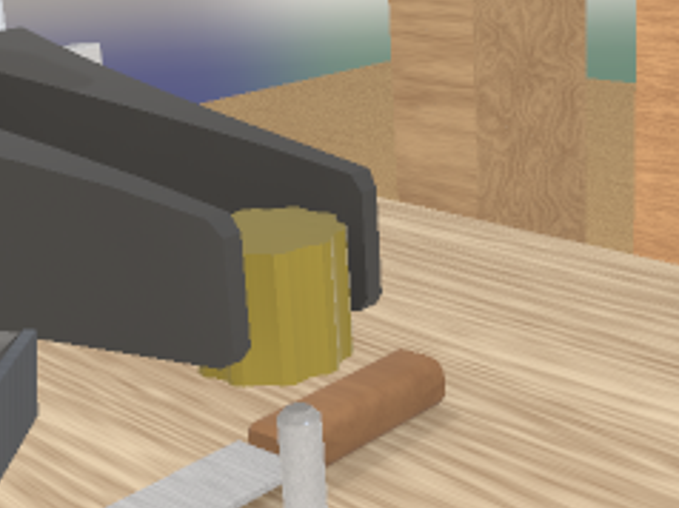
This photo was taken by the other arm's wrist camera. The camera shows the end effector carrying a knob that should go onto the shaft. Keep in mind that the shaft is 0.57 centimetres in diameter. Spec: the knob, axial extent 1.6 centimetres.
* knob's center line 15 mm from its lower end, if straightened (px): (263, 239)
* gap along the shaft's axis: 9 mm
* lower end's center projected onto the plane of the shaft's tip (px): (278, 417)
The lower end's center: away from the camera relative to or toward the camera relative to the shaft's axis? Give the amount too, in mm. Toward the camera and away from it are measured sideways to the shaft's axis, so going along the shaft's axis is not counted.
toward, 2 mm
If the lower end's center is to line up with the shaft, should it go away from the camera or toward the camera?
away
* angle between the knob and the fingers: 90 degrees
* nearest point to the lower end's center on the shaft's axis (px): (293, 345)
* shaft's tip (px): (298, 407)
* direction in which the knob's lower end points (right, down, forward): [0.07, 0.95, 0.30]
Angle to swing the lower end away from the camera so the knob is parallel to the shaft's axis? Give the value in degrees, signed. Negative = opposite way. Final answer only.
0
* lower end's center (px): (273, 354)
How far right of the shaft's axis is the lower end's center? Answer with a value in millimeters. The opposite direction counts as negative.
-3
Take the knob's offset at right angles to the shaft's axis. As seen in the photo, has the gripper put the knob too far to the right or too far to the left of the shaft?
It has put it too far to the left.
